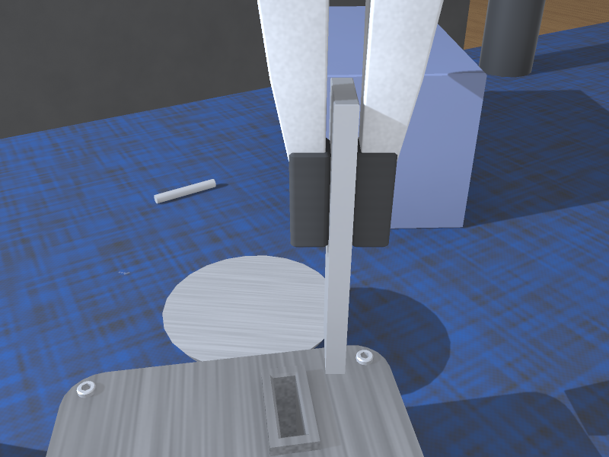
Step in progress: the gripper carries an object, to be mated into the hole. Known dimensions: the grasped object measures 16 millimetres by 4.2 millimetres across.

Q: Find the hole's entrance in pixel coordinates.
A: (288, 403)
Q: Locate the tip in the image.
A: (333, 349)
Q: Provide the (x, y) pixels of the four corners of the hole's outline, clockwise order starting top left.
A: (272, 376), (295, 373), (306, 432), (281, 435)
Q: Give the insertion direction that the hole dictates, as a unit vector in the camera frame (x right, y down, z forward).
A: [0.01, 0.85, 0.53]
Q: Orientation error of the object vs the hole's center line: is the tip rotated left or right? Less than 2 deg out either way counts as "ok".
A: ok
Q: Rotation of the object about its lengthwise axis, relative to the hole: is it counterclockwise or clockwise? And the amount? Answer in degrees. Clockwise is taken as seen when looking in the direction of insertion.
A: clockwise, 9 deg
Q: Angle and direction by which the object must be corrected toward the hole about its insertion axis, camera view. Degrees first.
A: 9° counterclockwise
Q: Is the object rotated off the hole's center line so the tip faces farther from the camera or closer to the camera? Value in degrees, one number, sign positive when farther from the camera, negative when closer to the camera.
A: -1
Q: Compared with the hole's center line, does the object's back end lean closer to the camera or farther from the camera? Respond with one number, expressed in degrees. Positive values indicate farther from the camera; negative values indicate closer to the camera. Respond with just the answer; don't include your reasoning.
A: 1
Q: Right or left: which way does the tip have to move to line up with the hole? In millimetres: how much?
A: left, 10 mm
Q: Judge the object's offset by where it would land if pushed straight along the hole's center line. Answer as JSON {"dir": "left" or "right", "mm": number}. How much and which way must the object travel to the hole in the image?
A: {"dir": "left", "mm": 10}
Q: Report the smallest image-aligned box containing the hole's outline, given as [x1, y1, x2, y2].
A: [272, 373, 306, 435]
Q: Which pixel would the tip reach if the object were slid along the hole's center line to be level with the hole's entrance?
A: (333, 372)
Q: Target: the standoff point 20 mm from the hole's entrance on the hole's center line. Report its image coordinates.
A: (286, 335)
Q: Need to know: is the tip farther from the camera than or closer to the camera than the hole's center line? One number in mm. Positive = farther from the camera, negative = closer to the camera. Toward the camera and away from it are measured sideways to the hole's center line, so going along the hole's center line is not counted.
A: 9
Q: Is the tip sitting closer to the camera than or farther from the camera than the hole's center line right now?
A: farther
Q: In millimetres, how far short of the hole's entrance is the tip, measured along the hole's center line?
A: 7 mm
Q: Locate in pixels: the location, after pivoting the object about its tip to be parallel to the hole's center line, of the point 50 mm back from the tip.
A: (338, 148)
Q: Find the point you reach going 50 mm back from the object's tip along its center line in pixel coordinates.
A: (341, 146)
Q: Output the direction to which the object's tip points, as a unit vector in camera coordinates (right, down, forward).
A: [-0.01, 0.86, 0.51]
